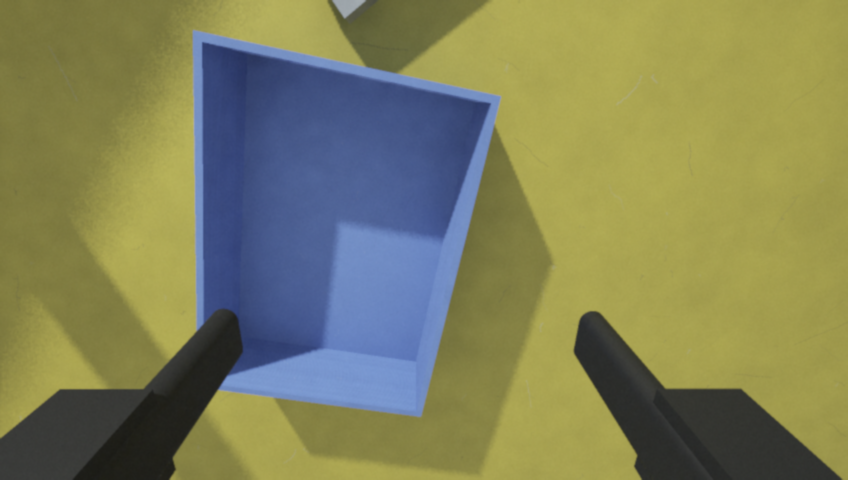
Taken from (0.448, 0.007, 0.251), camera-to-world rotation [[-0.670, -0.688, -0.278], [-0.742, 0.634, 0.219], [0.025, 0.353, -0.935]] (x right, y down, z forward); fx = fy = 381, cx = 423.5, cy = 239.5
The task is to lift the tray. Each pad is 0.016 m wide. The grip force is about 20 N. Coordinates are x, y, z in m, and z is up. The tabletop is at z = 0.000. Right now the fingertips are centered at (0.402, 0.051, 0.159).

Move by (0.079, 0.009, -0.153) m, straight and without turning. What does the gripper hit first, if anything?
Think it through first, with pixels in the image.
Path of the gripper's tip: (410, 332) to (313, 115)
Height above the table: 0.159 m to 0.006 m
After 0.141 m, a finger hits the tray at (220, 123).
Answer: The tray
